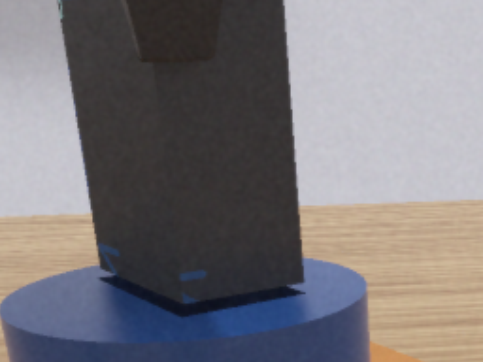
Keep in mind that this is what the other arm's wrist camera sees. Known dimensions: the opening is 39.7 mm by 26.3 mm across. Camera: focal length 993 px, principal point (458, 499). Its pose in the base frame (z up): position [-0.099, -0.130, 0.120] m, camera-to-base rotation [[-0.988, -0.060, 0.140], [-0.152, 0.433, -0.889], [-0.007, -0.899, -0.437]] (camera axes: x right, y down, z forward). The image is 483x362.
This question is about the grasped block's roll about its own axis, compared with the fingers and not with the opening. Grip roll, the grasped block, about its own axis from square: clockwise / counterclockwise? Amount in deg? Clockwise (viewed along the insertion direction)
Counterclockwise, 19°
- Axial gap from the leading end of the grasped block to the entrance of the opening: 0.2 cm
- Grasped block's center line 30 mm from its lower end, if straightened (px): (180, 116)
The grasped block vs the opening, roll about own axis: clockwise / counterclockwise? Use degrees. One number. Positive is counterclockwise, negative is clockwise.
0
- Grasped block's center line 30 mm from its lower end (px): (180, 116)
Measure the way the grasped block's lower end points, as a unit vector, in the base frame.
[0.00, 0.01, -1.00]
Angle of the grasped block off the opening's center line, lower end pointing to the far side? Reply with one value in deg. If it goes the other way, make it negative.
0
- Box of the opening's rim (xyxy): [96, 259, 307, 317]
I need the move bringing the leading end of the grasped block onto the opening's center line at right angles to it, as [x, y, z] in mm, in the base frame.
[-0.2, 1.6, 0.0]
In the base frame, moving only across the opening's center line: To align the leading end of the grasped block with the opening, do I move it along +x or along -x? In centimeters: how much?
0.0 cm
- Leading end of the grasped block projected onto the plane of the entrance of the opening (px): (200, 283)
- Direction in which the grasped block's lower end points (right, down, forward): [0.01, 0.90, 0.43]
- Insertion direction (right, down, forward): [0.01, 0.90, 0.44]
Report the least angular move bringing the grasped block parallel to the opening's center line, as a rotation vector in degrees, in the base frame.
[0, 0, 0]
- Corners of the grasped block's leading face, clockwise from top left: (100, 268), (211, 252), (304, 283), (183, 304)
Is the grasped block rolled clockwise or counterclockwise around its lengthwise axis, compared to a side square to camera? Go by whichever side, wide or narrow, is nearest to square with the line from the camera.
Counterclockwise
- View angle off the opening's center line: 77°
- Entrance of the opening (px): (198, 285)
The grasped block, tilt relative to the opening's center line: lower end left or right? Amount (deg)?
0°
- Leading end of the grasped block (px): (199, 275)
